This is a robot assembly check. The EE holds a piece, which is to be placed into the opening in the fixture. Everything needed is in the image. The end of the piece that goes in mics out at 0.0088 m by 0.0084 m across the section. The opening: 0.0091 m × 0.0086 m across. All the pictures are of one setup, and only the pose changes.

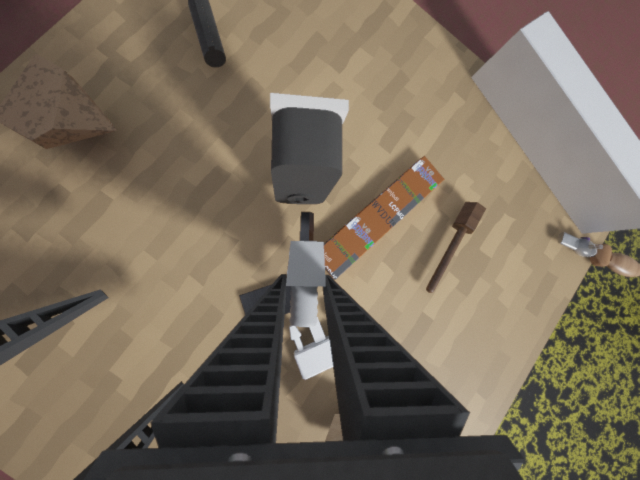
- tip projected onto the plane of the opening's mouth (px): [306, 200]

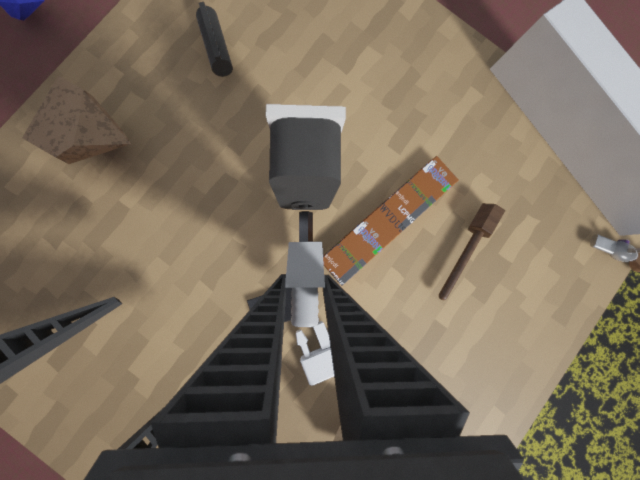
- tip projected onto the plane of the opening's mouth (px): [305, 206]

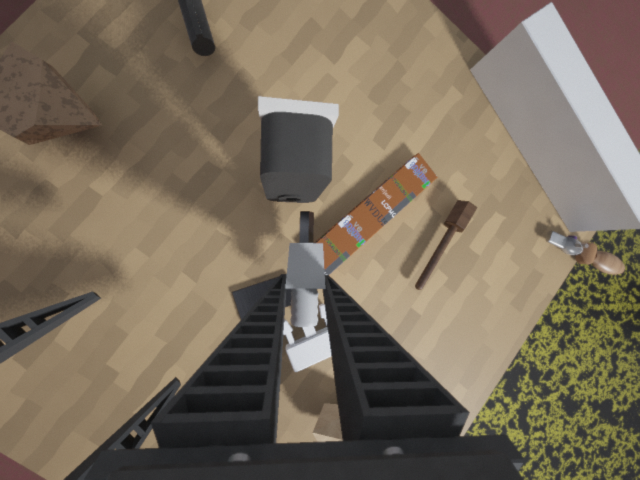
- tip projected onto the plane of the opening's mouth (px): [306, 198]
